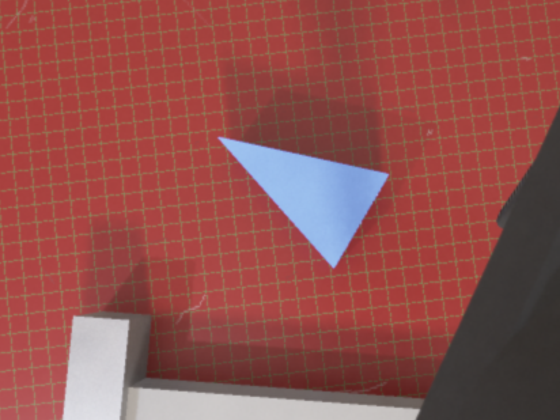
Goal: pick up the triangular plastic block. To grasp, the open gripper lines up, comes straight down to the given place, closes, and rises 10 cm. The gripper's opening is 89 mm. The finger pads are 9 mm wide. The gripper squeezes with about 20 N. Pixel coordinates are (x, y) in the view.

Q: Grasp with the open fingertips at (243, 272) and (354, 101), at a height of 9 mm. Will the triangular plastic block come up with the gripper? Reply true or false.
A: true
